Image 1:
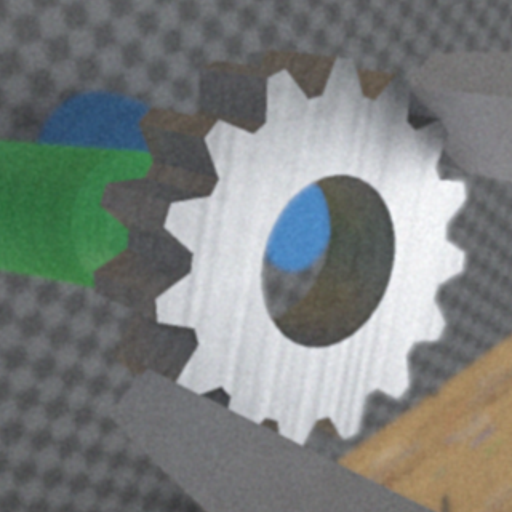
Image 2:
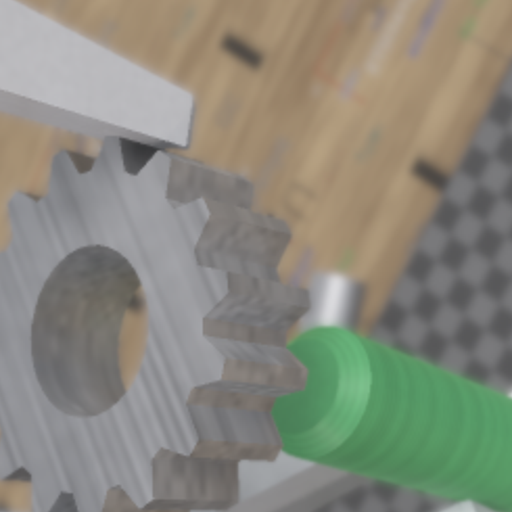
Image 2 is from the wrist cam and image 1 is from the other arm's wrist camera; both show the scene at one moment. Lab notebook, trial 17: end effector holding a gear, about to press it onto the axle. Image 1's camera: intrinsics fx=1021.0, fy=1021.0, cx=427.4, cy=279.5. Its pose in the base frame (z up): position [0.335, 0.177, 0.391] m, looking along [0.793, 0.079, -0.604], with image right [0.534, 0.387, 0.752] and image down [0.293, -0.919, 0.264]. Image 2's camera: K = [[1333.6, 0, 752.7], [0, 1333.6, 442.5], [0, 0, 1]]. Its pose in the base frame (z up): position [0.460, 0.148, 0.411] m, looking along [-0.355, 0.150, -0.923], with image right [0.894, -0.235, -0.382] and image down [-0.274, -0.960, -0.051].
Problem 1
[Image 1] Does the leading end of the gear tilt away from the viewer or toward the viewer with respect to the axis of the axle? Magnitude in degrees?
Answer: 6° away
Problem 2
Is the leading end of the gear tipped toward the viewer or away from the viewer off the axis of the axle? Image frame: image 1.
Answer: away
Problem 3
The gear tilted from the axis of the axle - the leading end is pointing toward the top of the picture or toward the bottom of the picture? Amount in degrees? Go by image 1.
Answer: 6° up
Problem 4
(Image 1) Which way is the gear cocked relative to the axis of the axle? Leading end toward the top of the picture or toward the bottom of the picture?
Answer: up
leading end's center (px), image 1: (266, 241)
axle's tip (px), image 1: (148, 224)
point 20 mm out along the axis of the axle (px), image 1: (335, 249)
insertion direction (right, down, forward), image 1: [-0.81, -0.12, 0.58]
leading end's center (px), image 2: (175, 343)
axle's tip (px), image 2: (300, 386)
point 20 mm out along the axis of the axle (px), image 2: (99, 317)
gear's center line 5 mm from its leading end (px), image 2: (116, 335)
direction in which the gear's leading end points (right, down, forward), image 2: [0.45, 0.06, 0.89]
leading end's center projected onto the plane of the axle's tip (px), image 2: (300, 386)
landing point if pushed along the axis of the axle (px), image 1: (148, 225)
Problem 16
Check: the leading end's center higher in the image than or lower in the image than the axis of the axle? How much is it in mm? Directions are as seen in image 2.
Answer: 0.0 mm
